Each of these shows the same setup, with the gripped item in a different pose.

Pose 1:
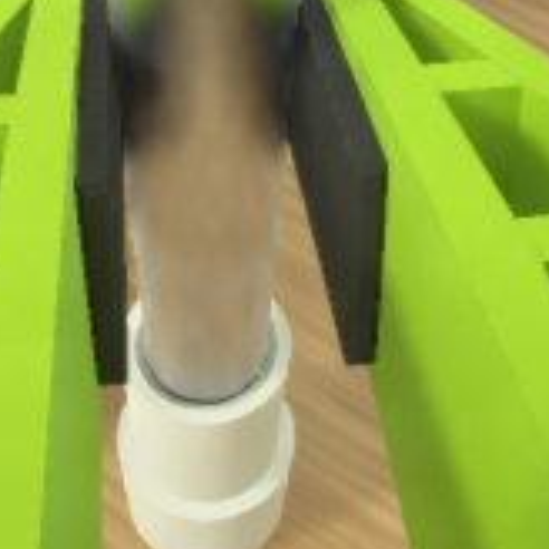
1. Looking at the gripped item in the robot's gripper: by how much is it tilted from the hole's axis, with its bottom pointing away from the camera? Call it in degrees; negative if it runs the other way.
0

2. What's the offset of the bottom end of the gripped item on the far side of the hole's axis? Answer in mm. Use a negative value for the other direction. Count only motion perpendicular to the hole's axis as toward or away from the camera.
0.0

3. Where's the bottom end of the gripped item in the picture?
(205, 344)

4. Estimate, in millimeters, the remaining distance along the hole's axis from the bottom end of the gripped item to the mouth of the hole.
0.2 mm

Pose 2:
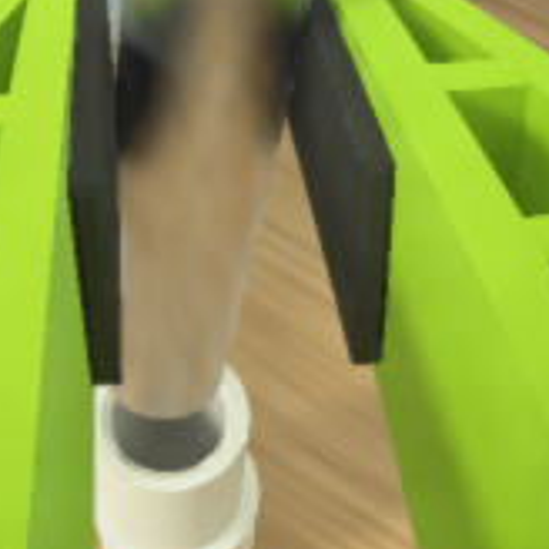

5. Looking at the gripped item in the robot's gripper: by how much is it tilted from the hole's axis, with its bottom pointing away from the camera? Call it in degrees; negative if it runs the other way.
-3

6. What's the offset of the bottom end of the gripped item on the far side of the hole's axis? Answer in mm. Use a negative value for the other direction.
1.5

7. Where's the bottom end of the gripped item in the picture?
(163, 363)

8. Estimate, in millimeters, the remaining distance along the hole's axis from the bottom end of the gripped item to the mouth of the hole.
9.3 mm

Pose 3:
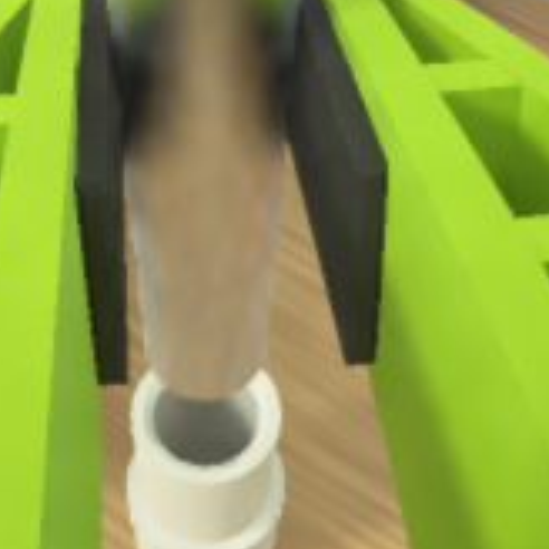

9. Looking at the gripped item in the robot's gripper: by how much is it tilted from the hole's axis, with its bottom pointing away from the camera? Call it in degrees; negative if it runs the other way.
0

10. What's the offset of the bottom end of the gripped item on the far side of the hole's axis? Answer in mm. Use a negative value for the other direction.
0.0

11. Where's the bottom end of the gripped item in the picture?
(205, 344)

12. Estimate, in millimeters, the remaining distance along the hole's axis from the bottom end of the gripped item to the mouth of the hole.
17.7 mm

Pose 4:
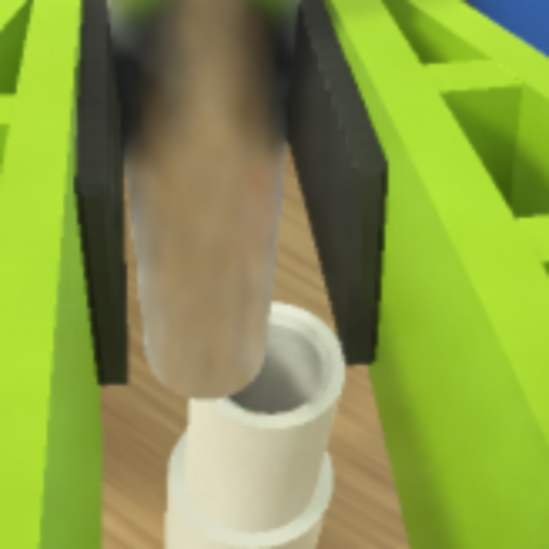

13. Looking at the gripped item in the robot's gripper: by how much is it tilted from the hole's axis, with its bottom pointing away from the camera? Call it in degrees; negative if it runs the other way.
10

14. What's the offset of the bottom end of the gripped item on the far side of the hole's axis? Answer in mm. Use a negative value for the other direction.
-6.0

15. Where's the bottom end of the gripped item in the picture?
(205, 344)

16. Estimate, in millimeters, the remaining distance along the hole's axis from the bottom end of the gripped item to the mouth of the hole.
10.8 mm

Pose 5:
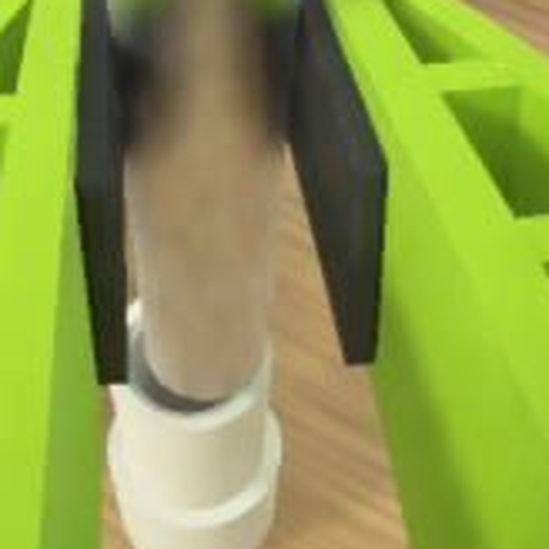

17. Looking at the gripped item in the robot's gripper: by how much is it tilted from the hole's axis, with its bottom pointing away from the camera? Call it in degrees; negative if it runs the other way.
1

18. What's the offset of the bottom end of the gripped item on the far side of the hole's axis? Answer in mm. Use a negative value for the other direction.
-0.8

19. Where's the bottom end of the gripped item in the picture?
(205, 344)

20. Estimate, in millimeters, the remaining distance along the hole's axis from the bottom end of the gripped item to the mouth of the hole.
3.7 mm

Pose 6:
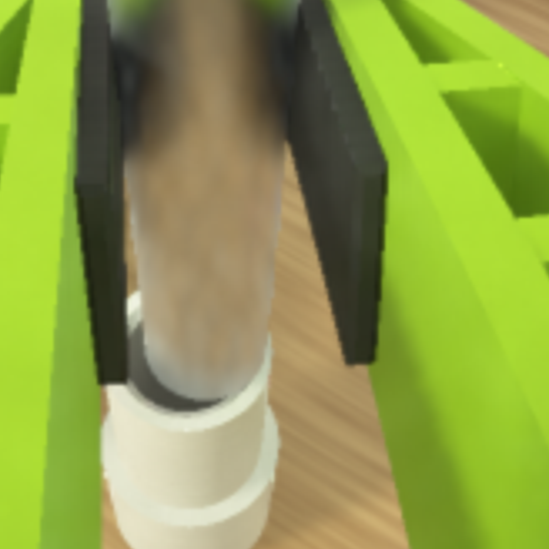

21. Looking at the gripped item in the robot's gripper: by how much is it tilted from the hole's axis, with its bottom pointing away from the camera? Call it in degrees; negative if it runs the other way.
0

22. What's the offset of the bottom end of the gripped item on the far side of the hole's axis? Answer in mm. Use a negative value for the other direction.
0.6

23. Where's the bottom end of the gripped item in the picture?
(205, 344)

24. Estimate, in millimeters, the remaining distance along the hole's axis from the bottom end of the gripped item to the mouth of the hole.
0.1 mm

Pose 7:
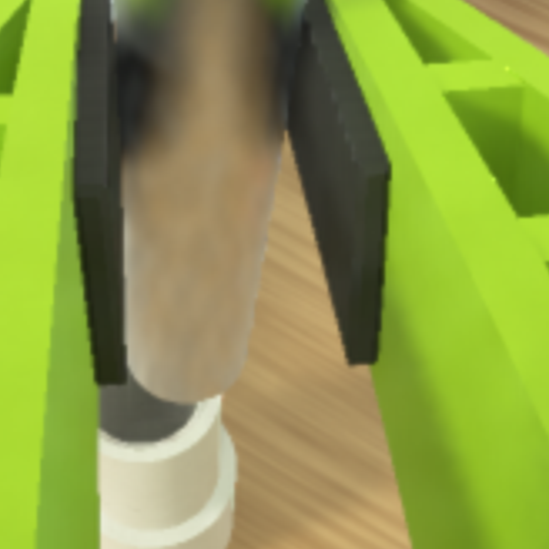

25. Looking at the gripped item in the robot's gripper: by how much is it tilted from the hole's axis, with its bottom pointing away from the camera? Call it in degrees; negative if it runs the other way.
0

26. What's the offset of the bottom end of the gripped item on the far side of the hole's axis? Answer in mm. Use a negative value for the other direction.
0.3

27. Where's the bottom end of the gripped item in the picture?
(186, 347)

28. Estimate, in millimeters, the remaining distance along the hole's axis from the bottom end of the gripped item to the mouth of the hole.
7.9 mm
